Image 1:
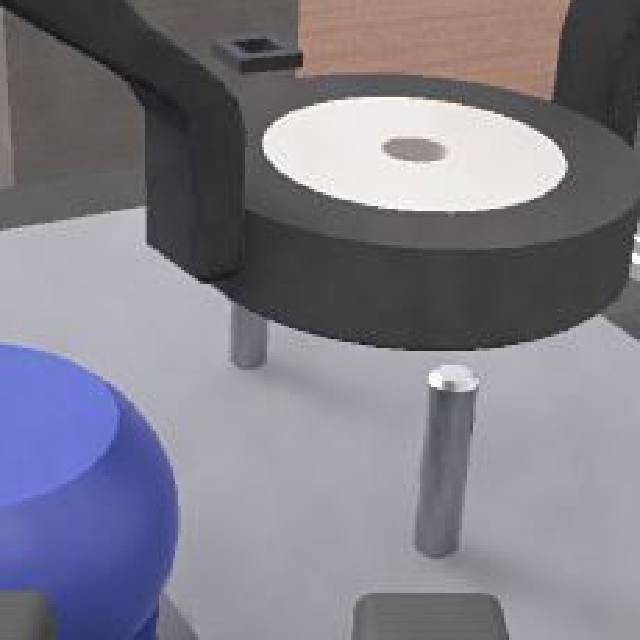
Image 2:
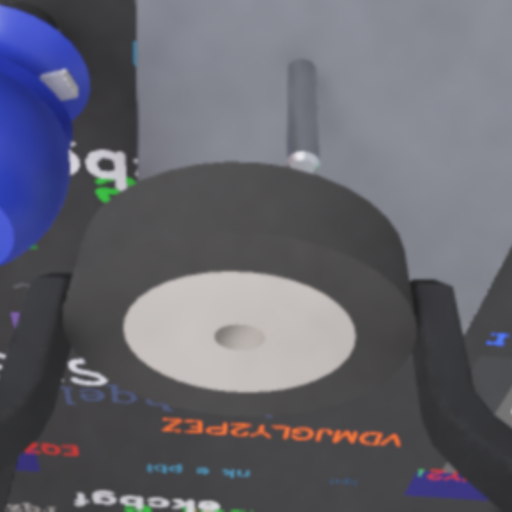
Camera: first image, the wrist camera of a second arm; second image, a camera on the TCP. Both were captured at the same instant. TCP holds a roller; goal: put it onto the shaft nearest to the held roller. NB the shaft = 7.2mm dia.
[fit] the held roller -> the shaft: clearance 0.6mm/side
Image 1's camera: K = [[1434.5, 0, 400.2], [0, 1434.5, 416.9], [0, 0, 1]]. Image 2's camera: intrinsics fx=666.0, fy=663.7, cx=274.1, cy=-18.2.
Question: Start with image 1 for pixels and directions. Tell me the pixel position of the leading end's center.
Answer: [406, 244]
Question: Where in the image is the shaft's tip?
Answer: [454, 373]
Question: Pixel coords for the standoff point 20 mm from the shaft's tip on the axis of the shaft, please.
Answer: [468, 244]
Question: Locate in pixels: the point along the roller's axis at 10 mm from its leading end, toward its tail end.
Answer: [413, 172]
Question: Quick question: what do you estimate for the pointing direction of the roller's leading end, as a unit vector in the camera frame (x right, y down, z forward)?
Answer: [-0.08, 0.85, 0.53]
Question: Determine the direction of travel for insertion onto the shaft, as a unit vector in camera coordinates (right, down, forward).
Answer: [-0.08, 0.85, 0.53]
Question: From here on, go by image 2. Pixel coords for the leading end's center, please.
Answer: [244, 265]
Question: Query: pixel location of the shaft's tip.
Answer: [302, 167]
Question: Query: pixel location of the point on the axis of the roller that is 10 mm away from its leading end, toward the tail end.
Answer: [240, 319]
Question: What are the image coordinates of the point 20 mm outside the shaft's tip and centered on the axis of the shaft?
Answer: [304, 254]
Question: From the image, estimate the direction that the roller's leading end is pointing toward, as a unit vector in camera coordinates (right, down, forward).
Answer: [0.02, -0.57, 0.82]
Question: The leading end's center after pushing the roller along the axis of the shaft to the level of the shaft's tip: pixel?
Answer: [250, 166]
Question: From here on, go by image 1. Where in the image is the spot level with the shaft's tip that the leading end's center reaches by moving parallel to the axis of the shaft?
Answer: [394, 393]
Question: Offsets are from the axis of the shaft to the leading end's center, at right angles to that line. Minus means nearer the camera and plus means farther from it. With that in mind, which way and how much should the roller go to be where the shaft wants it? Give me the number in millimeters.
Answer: +7.2 mm
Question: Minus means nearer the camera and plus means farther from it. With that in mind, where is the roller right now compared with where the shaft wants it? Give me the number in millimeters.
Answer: -7.2 mm
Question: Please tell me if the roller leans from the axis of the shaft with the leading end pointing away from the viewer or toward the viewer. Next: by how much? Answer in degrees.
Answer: 0°
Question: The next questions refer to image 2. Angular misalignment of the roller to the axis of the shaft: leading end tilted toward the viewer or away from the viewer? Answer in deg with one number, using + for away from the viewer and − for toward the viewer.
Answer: 0
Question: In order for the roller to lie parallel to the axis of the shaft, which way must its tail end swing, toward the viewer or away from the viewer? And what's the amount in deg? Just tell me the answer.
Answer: 0°
